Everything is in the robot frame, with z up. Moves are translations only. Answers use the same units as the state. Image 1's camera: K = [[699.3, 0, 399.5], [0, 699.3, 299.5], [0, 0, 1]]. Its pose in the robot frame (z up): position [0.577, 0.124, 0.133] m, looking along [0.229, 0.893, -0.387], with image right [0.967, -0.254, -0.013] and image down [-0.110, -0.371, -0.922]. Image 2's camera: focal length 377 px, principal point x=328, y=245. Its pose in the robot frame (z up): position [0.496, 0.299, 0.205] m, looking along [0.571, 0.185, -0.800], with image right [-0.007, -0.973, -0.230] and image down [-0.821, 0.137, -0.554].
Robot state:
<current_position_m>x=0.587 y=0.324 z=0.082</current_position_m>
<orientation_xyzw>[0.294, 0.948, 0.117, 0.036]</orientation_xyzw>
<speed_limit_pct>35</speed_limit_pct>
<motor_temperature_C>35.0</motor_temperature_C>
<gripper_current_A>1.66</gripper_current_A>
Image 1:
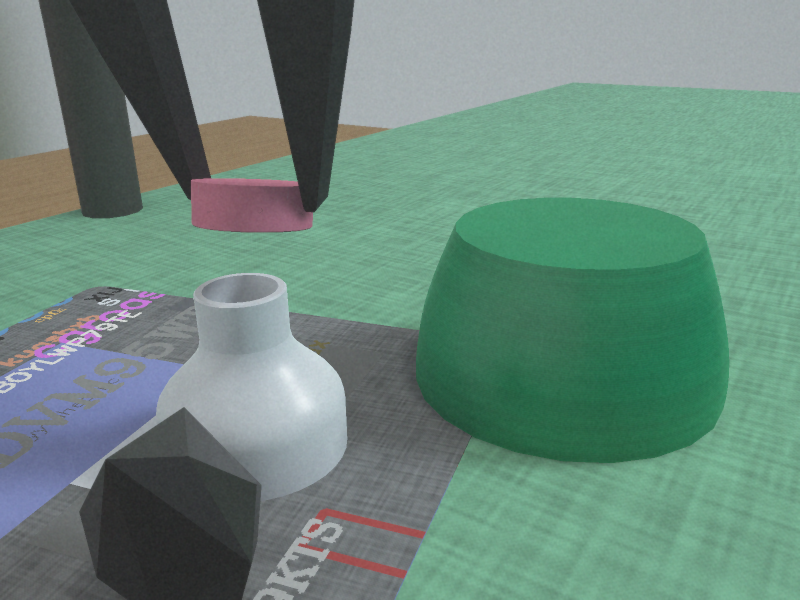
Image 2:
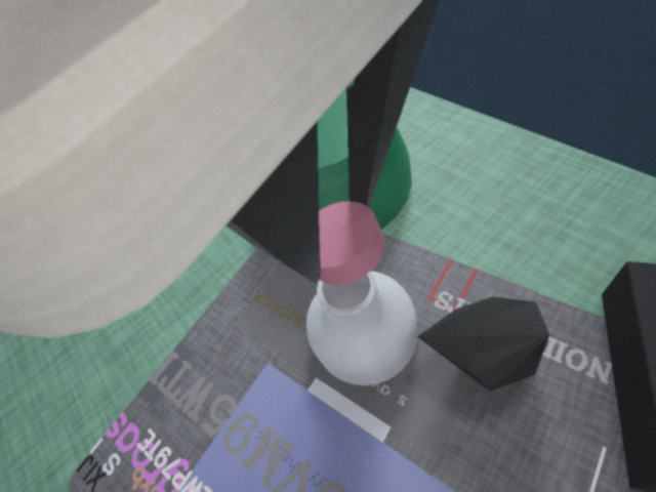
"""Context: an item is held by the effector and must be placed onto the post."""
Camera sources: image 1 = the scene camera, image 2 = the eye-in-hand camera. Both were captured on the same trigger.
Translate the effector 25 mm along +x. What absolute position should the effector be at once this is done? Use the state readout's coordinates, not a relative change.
x=0.612 y=0.324 z=0.082

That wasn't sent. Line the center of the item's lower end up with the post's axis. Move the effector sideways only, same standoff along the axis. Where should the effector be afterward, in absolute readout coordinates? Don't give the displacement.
x=0.582 y=0.328 z=0.082
